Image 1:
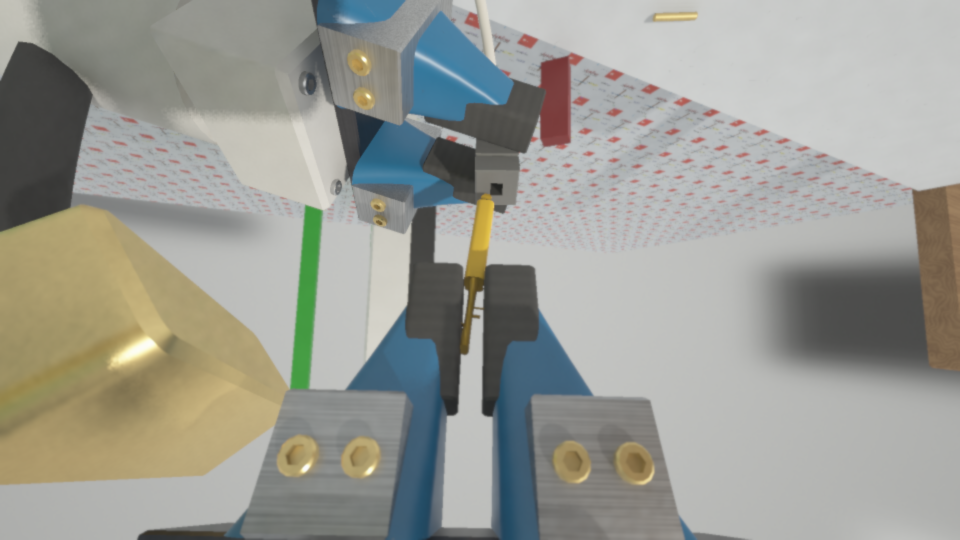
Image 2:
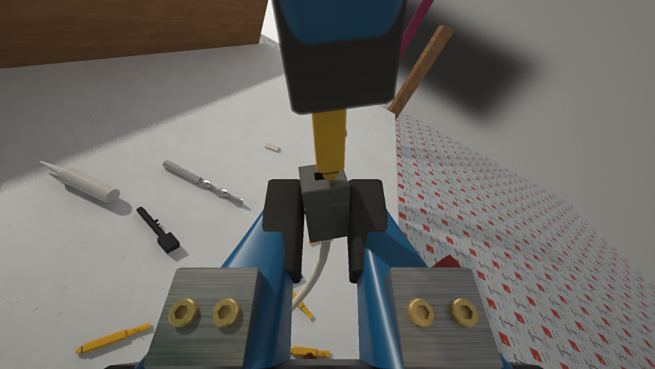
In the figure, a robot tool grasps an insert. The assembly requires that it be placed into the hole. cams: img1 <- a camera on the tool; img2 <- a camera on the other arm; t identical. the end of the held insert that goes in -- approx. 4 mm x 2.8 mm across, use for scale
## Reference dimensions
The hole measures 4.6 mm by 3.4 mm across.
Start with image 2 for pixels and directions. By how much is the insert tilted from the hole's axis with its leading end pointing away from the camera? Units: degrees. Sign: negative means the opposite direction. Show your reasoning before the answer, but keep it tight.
Leading end at [330, 178]
10 mm back along its center line: [329, 149]
If it were straight, that would be at [329, 147]
The difference has a component of 2.4 px towards the camera
At about 2.37 px/mm, that's 2.4 / 2.37 = 1.0 mm
Its back end leans asin(1.0 / 10) = 6° that way, so its leading end points away from the camera
So: +6
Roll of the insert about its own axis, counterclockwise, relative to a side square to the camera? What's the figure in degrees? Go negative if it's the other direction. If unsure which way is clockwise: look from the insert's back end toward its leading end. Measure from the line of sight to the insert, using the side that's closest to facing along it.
+8
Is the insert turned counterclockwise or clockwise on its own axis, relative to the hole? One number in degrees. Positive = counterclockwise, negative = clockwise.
-1
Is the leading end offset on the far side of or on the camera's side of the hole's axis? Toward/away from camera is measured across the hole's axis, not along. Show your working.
Image 2: leading end at [330, 178], hole at [322, 175]
Image 1: leading end at [487, 196], hole at [496, 189]
Let g be the gap along the axis, d the offset away from image 2's camera, and s the offset to the right in image 2
s ≈ 2.1 mm
In image 2 it looks -0.9 mm out along the axis: 0.76 g + 0.65 d - 0.01 s = -0.9
In image 1 it looks -2.6 mm across the axis (right is positive): 0.98 d - 0.17 s = -2.6
Solving: g = 0.8 mm, d = -2.3 mm
So: camera's side
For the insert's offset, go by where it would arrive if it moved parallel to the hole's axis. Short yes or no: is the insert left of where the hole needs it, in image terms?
No
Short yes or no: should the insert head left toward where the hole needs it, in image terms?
Yes
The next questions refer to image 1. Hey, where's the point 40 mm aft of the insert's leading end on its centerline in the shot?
[466, 330]
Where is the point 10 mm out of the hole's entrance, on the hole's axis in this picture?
[496, 217]
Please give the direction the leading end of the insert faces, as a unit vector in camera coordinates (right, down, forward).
[0.12, -0.84, 0.53]
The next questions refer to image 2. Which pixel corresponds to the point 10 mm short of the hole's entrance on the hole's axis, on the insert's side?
[320, 145]
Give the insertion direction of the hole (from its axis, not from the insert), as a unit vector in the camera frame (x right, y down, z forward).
[0.04, 0.73, 0.68]
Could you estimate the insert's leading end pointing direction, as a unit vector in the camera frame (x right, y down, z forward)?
[0.03, 0.66, 0.75]
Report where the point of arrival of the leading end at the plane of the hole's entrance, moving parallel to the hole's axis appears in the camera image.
[330, 180]
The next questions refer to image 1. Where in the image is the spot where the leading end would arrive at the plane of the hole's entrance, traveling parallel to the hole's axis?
[487, 194]
